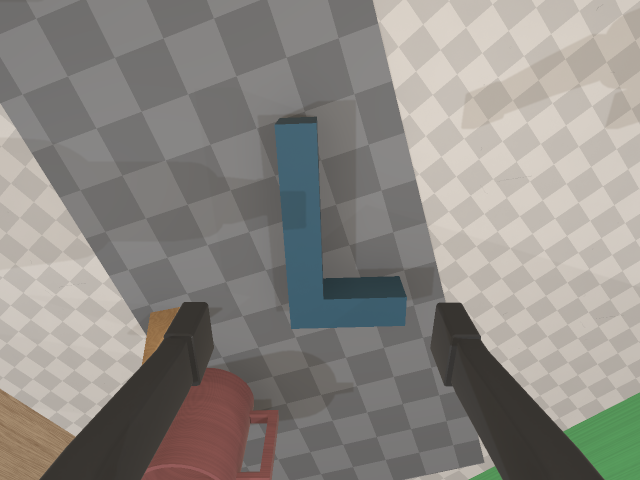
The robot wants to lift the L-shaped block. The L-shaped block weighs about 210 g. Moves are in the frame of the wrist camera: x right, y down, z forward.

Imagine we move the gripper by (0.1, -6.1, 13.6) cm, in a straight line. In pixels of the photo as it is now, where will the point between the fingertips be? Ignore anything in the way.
(322, 203)

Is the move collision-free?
Yes.
